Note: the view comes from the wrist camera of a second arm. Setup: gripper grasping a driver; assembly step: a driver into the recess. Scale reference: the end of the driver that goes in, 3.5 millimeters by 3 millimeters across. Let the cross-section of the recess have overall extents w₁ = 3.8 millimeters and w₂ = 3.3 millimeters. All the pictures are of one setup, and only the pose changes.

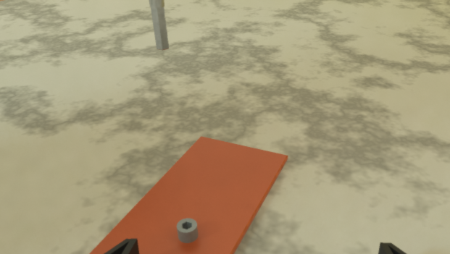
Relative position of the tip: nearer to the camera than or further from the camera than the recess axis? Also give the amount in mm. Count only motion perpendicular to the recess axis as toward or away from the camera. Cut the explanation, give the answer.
0 mm
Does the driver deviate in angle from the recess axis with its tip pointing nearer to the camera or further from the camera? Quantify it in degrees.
0.0 degrees

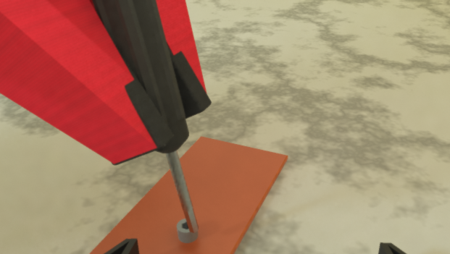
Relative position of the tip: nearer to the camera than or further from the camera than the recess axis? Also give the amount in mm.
nearer, 4 mm

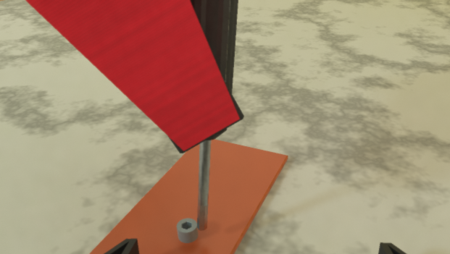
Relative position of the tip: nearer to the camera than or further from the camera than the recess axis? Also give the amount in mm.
nearer, 3 mm
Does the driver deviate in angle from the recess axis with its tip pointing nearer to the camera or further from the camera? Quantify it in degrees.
nearer, 9.2 degrees

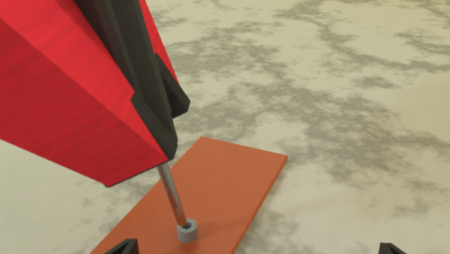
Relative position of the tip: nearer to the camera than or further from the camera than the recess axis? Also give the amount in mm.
nearer, 2 mm
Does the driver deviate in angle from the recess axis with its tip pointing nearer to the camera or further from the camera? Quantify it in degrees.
further, 9.0 degrees

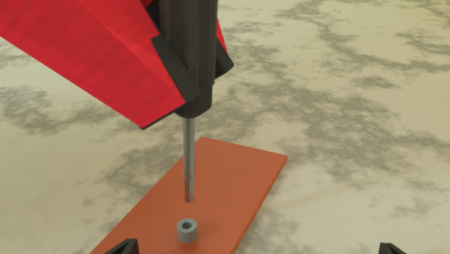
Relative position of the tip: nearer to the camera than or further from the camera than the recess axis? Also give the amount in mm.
further, 1 mm
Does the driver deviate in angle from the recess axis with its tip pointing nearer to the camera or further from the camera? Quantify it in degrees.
further, 3.1 degrees

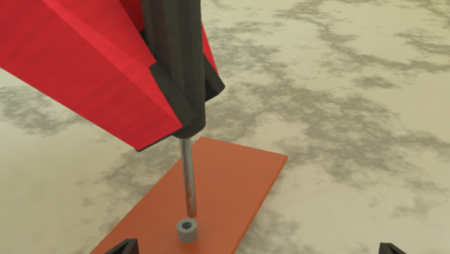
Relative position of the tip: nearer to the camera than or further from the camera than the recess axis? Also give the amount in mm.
further, 1 mm
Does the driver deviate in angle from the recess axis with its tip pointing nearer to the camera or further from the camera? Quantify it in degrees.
further, 2.1 degrees

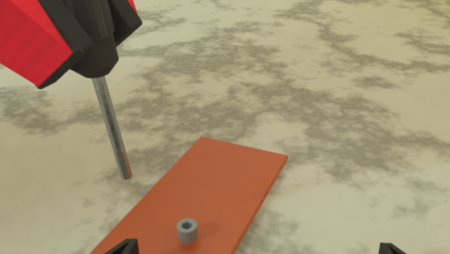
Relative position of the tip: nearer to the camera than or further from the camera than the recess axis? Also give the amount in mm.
further, 5 mm
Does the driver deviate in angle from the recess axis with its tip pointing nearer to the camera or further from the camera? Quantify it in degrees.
nearer, 3.2 degrees

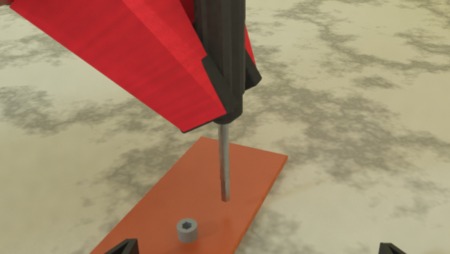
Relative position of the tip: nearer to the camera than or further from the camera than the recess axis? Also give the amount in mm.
further, 11 mm
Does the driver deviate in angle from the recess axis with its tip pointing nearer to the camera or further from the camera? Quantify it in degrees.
nearer, 0.6 degrees
